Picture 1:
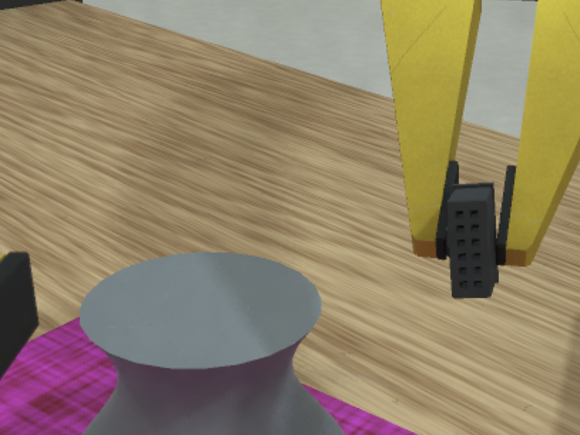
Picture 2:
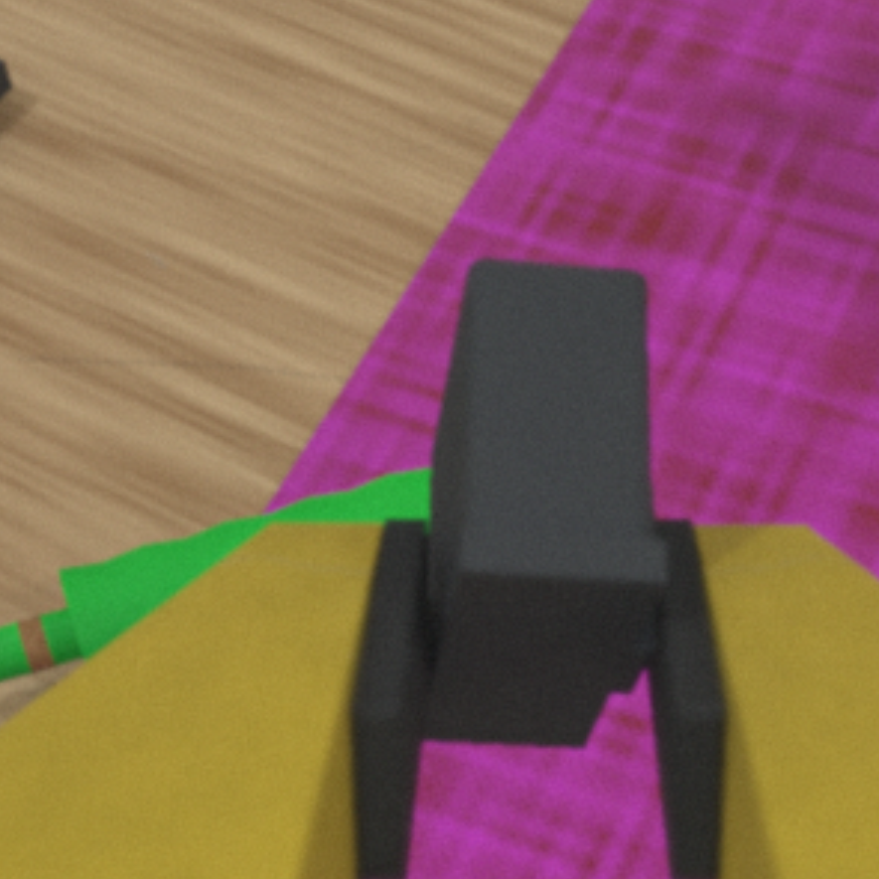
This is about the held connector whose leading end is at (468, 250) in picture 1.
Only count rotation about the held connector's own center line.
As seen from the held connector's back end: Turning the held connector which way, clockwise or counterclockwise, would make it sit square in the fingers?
Counterclockwise
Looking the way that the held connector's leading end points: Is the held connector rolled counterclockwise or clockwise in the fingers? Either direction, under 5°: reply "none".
Clockwise
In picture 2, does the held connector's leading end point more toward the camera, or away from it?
Away
